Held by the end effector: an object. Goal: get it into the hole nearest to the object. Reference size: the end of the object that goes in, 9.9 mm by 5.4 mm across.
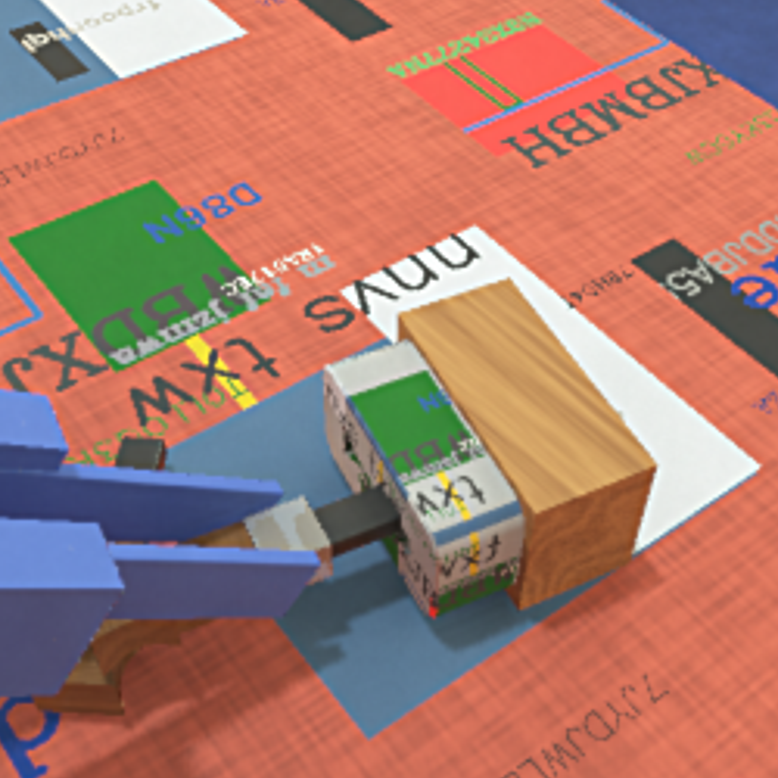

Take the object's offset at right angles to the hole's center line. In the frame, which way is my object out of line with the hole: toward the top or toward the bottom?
top
